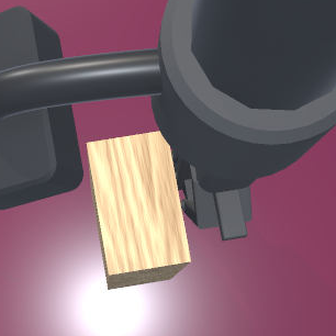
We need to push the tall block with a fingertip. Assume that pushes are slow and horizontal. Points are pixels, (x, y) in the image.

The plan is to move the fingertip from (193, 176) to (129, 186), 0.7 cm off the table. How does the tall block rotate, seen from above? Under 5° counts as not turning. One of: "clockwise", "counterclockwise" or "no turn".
counterclockwise
